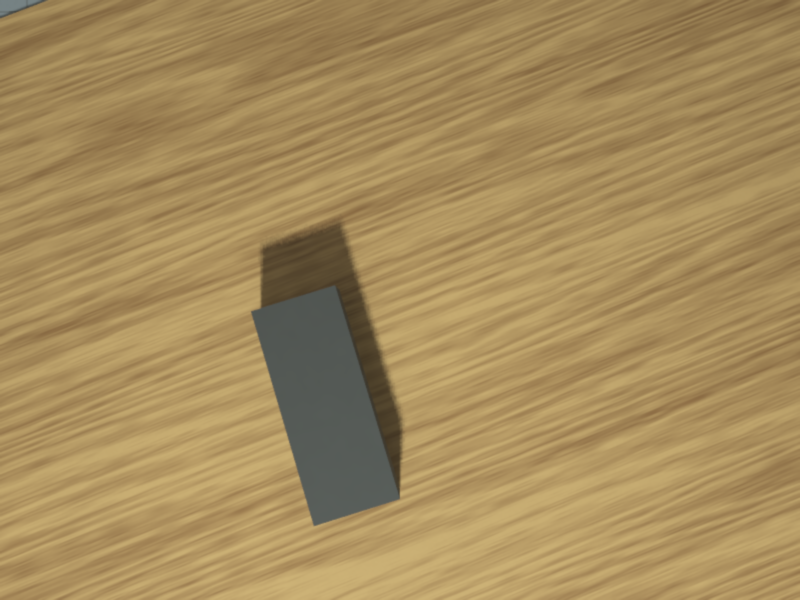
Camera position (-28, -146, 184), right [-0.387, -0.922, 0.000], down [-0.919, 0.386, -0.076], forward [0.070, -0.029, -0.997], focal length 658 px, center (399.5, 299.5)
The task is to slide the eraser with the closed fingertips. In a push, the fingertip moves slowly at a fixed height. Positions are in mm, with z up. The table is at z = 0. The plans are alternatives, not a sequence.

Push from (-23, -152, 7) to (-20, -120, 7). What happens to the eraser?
It slides, and turns counterclockwise by about 40° (seen from above).

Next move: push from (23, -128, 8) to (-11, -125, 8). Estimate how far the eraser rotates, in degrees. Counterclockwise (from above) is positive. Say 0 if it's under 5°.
0
